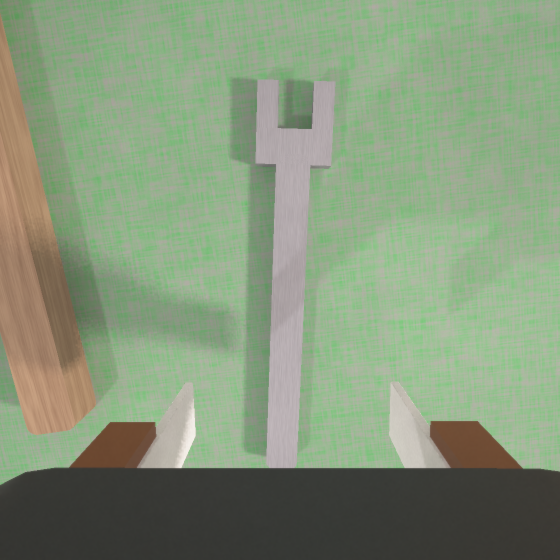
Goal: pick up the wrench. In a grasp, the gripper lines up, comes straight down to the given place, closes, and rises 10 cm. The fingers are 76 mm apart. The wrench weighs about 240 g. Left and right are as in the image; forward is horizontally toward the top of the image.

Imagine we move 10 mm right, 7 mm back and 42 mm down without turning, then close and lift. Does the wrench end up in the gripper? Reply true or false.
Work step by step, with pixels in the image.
Open fingertips: (235, 382) and (387, 381)
Their height above the table: 6 mm
Way in: clear.
The fingers overlap it by 3 mm from their tips.
Width at the pads: 16 mm
Once gripped, the pads press on it head-on.
Weight: about 240 g
Center of mass: (288, 270), 57 mm horizontally from the middle of where it's gripped
The pads can hold that.
Answer: true
